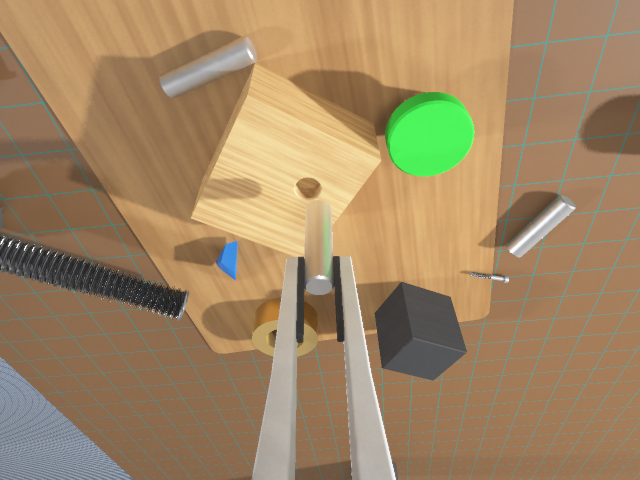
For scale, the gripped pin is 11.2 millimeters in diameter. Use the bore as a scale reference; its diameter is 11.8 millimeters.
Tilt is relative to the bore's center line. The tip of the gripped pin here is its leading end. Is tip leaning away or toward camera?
toward
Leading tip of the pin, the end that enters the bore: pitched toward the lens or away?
Toward the lens
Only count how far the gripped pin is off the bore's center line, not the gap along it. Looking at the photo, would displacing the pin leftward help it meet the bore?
Yes
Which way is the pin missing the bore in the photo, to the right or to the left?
It's missing it to the right.
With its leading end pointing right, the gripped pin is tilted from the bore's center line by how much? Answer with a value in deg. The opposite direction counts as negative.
0
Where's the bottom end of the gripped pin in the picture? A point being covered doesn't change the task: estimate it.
(318, 208)
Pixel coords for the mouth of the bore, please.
(307, 188)
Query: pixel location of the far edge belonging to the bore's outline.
(307, 199)
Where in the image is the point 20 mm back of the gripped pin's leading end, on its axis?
(318, 242)
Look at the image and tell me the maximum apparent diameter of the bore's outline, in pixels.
26
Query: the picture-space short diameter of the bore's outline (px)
21
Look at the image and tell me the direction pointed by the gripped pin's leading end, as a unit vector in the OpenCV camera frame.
[-0.01, -0.71, 0.70]
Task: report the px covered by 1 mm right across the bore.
2.2
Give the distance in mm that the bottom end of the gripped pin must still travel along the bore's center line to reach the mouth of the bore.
14.7 mm
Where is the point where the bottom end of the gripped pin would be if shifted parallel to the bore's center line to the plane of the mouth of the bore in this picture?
(318, 188)
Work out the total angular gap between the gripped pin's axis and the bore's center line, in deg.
3
